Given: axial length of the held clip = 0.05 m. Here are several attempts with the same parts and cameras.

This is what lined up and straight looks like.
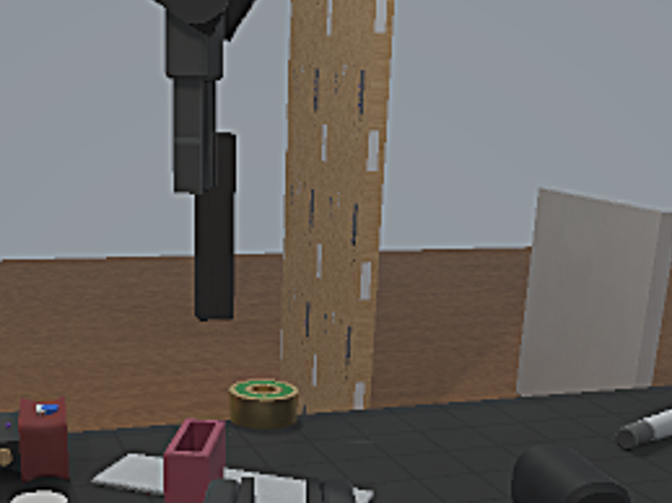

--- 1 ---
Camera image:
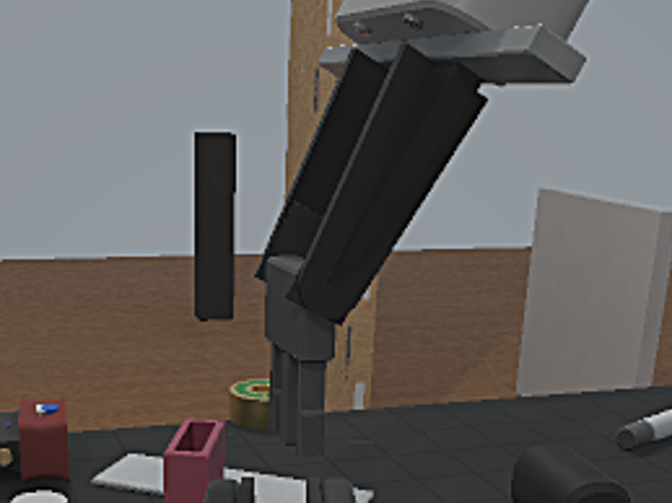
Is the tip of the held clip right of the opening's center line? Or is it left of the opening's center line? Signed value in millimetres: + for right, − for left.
27.9

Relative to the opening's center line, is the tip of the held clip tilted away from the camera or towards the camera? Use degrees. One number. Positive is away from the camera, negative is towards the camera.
0

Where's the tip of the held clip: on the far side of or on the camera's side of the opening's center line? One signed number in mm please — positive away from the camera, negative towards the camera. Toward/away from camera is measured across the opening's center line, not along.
-4.6

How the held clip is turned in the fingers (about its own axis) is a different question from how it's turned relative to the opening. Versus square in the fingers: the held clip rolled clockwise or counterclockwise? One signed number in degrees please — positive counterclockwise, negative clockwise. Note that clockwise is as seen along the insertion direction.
5

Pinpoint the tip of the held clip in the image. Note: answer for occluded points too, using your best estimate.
(294,442)

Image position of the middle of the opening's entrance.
(196,436)

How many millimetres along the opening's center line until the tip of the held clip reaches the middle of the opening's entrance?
0.1 mm

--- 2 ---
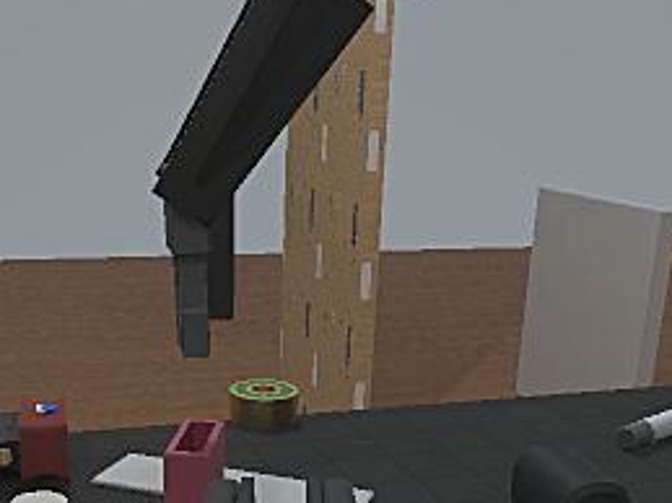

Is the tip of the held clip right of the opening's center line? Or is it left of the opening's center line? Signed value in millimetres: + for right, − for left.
-0.6

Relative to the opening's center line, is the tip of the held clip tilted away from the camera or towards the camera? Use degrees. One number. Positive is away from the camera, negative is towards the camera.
-4

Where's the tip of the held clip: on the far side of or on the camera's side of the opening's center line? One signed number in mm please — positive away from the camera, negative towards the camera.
2.3

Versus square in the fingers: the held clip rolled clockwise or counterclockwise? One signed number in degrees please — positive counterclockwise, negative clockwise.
5

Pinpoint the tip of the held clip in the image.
(193,350)

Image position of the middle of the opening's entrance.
(196,436)

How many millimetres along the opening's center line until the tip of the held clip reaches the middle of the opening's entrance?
24.5 mm

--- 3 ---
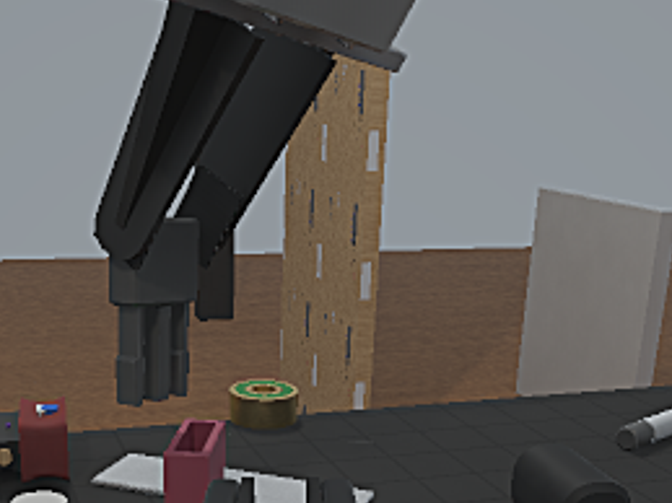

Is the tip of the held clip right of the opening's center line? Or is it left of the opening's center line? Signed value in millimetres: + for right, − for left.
-11.9

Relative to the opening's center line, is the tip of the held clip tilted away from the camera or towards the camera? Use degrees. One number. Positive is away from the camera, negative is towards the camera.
-7

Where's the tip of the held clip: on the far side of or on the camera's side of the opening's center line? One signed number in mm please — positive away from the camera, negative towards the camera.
1.6

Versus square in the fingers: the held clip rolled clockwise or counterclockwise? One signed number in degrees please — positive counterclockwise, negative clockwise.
0

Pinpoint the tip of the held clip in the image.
(153,399)

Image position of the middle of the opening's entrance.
(196,436)

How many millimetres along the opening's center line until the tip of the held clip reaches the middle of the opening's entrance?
10.3 mm

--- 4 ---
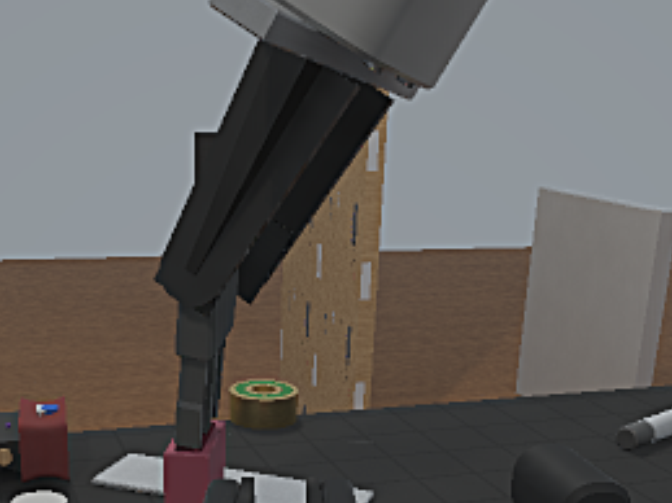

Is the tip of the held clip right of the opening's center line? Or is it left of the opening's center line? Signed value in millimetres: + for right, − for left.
0.1

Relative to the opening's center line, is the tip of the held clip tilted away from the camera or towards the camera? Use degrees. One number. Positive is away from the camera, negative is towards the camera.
8

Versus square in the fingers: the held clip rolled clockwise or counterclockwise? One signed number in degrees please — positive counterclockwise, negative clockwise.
10

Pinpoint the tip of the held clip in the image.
(196,429)

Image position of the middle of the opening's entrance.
(196,436)

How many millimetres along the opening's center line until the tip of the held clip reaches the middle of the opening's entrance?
2.1 mm

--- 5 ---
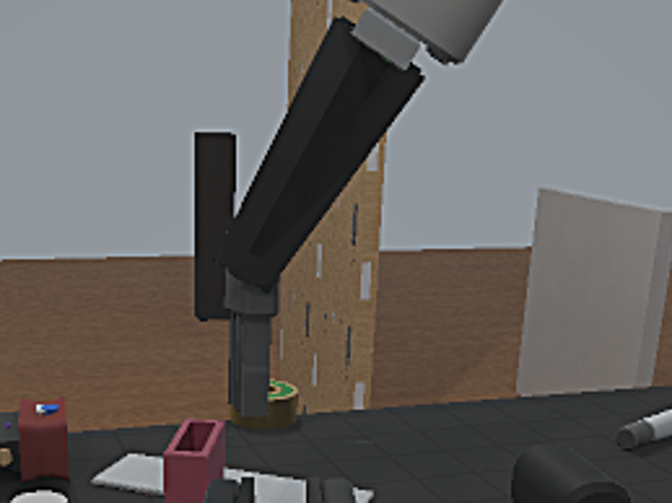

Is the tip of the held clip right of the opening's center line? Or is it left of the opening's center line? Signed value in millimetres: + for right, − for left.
14.3

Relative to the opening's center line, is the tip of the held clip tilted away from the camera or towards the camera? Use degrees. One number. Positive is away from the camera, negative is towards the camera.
-9

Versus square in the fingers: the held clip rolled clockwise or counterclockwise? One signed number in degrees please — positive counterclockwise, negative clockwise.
18

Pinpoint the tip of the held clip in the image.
(246,409)

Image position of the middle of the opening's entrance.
(196,436)

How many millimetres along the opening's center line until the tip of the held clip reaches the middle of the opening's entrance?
8.2 mm
